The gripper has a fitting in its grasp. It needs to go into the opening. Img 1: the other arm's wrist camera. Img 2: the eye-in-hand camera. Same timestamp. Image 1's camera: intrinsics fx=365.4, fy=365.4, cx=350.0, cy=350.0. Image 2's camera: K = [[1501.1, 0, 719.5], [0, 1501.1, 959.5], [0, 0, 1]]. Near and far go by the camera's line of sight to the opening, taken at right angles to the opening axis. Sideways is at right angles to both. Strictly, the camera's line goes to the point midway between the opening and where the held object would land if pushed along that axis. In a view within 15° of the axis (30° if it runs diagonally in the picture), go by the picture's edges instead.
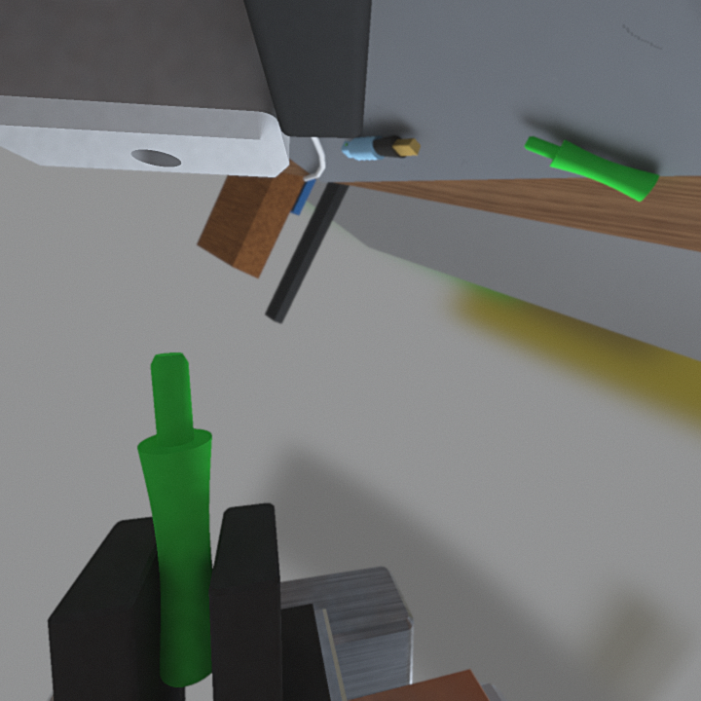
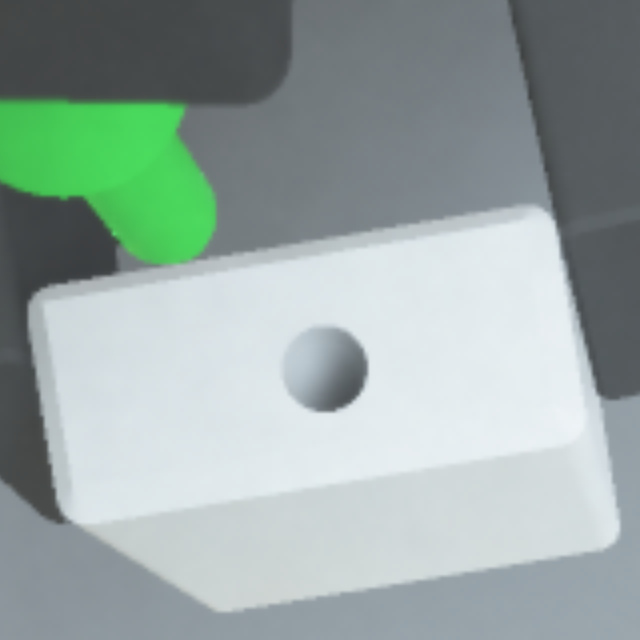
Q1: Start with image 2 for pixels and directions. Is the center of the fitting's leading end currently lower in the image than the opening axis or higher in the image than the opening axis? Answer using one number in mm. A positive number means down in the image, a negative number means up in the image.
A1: 2.9
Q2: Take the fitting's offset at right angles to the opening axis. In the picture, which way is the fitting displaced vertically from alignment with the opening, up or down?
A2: Down
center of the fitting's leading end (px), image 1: (169, 354)
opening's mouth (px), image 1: (156, 158)
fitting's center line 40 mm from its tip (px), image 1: (189, 600)
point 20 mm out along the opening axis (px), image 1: (162, 314)
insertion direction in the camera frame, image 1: [0.03, -0.99, -0.13]
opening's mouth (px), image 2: (324, 368)
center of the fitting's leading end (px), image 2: (173, 225)
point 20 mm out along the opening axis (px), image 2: (217, 222)
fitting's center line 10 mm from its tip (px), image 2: (92, 111)
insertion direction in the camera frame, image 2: [0.02, -0.01, 1.00]
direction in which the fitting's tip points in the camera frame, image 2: [-0.02, -0.01, 1.00]
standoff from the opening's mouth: 25.8 mm
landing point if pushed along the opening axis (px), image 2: (323, 413)
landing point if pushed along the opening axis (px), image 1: (162, 166)
